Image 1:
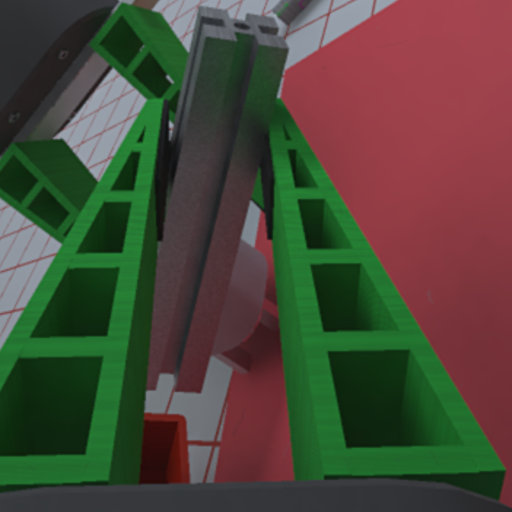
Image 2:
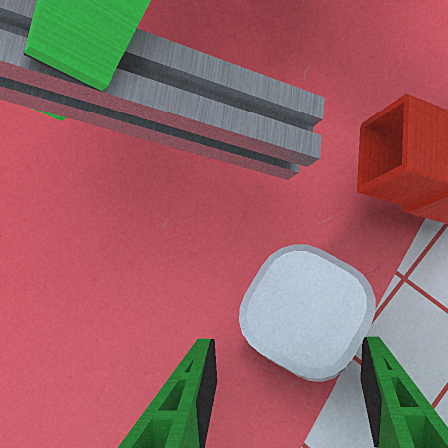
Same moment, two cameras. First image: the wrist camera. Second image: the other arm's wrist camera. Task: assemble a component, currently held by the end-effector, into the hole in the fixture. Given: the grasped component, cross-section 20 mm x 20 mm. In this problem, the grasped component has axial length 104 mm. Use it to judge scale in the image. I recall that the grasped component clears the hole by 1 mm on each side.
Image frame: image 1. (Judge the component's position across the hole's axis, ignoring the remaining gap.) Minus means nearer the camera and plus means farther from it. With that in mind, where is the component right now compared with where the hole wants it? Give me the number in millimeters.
+6.5 mm

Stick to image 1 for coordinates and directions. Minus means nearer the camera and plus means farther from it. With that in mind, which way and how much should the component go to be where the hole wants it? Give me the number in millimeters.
-6.5 mm

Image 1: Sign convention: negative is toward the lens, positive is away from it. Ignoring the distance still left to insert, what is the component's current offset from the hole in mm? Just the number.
6.5

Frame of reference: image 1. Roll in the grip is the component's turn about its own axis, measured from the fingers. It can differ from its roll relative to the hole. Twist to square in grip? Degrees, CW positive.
+6°

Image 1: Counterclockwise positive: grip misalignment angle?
+6°
